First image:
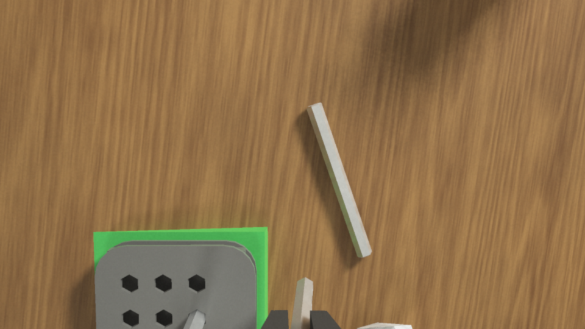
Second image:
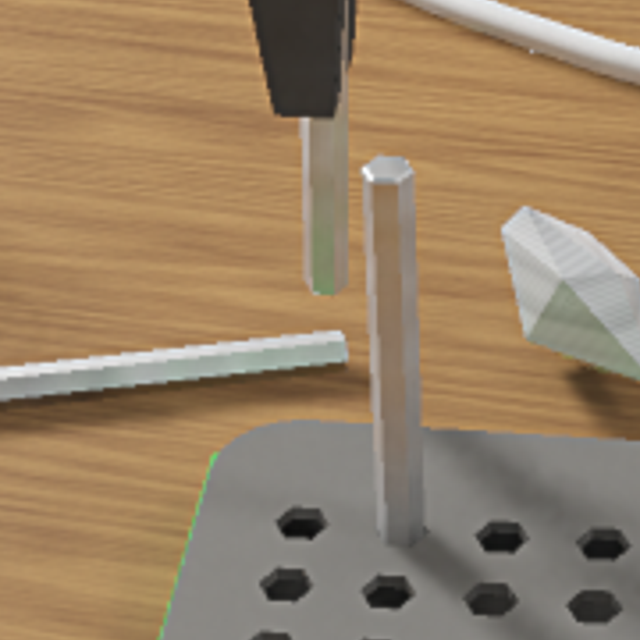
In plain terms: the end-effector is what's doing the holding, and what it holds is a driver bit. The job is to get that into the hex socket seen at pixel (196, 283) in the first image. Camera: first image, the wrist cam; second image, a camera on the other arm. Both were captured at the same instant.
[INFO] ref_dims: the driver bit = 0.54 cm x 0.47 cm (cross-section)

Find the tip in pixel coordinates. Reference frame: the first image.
(305, 285)
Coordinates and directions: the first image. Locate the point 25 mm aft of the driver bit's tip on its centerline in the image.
(301, 319)
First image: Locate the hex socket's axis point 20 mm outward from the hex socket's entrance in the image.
(186, 305)
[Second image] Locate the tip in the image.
(326, 284)
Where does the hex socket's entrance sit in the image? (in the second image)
(301, 523)
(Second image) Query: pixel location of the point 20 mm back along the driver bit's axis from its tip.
(324, 149)
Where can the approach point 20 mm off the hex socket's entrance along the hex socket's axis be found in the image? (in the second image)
(292, 382)
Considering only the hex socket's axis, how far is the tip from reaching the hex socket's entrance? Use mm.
8.5 mm
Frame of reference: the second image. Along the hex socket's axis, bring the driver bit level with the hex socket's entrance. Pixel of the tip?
(330, 341)
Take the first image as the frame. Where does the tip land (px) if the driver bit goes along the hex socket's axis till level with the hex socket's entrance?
(304, 277)
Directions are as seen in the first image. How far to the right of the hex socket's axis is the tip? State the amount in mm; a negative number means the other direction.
32.7
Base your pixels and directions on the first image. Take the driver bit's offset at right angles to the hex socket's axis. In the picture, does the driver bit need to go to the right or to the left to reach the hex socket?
It needs to go to the left.
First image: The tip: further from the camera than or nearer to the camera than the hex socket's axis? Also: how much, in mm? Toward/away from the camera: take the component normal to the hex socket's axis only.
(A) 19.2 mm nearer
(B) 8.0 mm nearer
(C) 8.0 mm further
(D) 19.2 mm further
B
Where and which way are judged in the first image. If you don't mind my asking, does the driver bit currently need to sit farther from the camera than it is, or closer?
farther
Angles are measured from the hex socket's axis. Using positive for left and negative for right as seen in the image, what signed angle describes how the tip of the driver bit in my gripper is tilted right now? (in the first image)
-4°
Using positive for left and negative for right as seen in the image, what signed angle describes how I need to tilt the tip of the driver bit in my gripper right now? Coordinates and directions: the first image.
4°
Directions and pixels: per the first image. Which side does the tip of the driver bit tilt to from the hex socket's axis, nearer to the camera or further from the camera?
nearer
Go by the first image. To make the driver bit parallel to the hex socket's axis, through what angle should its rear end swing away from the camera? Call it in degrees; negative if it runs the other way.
-3
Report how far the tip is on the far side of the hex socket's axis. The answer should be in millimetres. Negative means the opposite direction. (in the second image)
33.4
